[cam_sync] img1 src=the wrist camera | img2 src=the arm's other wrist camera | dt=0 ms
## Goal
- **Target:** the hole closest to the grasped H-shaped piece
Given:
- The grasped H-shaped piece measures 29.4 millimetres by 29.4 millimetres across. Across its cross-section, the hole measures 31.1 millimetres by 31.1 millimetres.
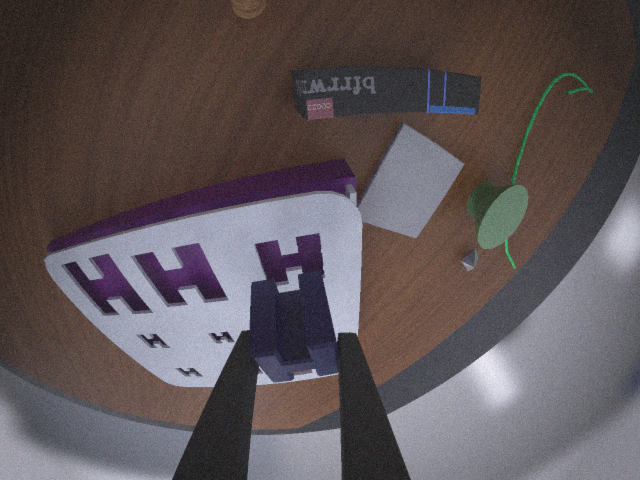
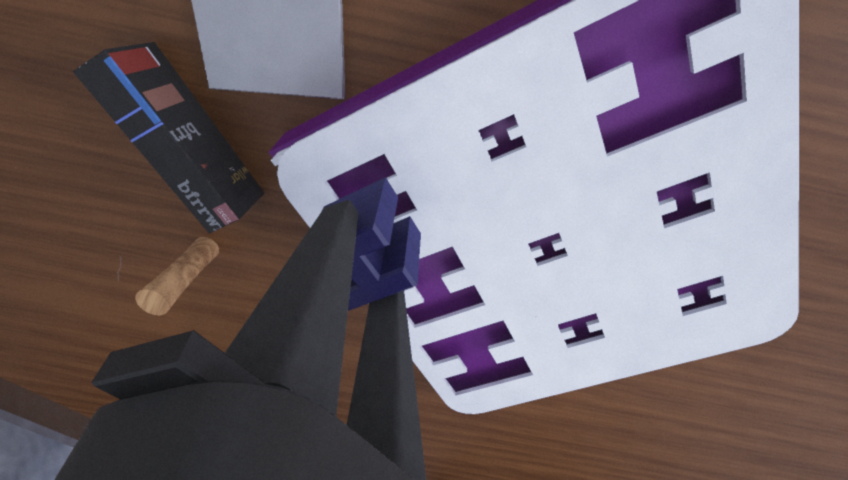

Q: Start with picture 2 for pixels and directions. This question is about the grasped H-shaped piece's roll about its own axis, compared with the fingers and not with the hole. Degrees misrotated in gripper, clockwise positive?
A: -6°
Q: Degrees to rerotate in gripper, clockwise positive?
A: +6°
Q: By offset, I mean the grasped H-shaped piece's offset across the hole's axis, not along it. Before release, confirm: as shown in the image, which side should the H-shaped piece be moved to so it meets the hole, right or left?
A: Left
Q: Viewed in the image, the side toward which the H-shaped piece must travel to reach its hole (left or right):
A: Left
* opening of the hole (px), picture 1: [291, 262]
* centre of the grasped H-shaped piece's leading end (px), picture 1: [292, 296]
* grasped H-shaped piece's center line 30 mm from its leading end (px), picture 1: [298, 355]
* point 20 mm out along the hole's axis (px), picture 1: [295, 293]
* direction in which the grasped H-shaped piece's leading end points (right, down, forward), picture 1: [-0.15, -0.62, 0.77]
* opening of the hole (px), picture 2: [371, 196]
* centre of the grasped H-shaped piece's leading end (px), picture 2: [373, 218]
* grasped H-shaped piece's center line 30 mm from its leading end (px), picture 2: [362, 263]
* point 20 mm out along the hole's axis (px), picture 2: [364, 219]
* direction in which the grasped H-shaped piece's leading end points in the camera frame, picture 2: [0.03, -0.56, 0.83]
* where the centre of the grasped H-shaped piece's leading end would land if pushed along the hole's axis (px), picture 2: [379, 196]
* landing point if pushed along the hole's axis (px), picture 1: [289, 267]
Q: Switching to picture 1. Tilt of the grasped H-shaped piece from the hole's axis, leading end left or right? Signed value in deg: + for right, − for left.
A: 0
